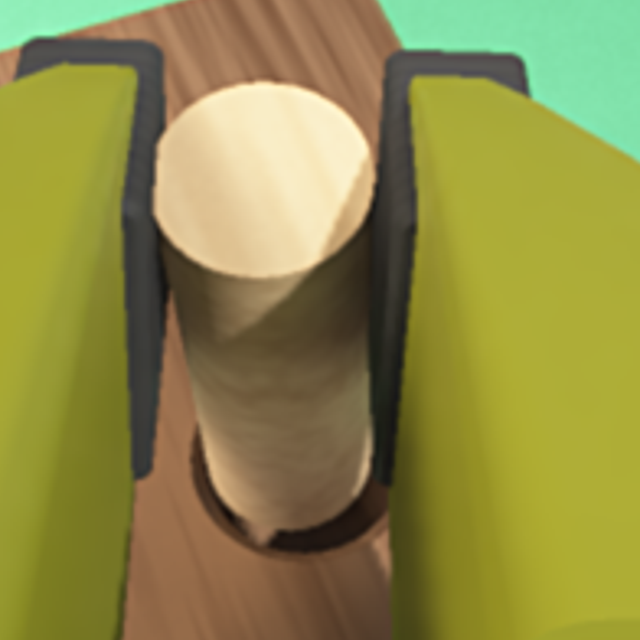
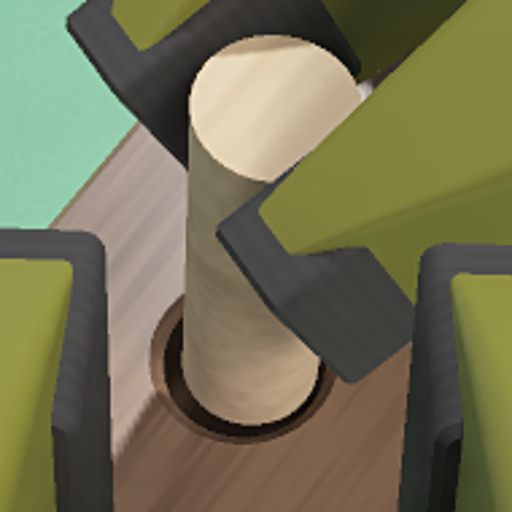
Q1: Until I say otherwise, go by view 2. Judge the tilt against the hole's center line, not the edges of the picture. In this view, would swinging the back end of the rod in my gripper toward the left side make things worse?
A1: No
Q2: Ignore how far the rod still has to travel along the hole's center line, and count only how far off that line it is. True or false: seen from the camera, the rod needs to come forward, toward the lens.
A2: False
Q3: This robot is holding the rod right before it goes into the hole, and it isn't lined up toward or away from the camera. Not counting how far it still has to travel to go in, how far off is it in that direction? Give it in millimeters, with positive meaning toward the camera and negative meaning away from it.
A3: +1.0 mm
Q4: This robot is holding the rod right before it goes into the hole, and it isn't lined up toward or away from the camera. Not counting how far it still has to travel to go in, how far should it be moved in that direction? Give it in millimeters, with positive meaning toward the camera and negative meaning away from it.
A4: -1.0 mm
